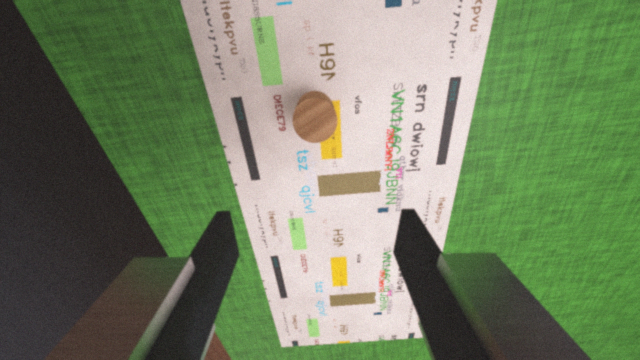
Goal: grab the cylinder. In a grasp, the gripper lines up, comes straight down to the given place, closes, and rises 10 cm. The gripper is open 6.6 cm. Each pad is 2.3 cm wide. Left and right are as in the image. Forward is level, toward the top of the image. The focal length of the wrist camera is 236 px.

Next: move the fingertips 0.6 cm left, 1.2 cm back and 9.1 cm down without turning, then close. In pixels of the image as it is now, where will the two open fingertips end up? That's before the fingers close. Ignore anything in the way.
[264, 166] and [350, 165]

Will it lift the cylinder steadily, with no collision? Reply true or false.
false

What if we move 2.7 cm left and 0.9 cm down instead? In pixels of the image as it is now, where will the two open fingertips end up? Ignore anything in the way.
[180, 220] and [330, 218]

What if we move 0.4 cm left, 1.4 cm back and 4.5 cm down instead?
[255, 200] and [364, 199]
